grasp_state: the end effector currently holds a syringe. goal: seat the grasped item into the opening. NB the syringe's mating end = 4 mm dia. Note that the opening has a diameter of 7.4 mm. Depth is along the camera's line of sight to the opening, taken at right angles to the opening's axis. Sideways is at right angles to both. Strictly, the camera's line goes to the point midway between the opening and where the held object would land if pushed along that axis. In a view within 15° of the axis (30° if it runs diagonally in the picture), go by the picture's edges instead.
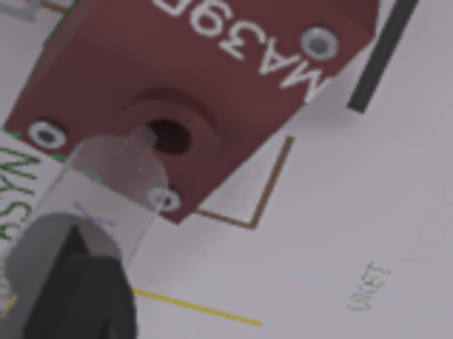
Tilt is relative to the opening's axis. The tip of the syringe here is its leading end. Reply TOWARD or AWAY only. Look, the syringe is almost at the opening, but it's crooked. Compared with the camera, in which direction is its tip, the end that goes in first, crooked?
AWAY
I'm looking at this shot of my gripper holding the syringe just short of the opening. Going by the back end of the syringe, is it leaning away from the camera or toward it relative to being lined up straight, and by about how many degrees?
Toward the camera, 8°
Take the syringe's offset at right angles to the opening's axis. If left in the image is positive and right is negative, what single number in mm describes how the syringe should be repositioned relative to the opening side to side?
-3 mm
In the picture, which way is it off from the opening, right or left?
left
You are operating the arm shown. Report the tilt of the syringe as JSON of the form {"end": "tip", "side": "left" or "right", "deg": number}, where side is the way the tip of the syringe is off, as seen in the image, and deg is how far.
{"end": "tip", "side": "right", "deg": 6}
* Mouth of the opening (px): [168, 137]
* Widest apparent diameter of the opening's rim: 51 px
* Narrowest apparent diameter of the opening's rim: 34 px
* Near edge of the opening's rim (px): [174, 121]
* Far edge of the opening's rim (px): [162, 153]
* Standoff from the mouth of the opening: 0 mm
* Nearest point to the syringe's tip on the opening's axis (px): [167, 139]
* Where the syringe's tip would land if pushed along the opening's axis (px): [145, 132]
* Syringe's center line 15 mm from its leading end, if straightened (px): [118, 205]
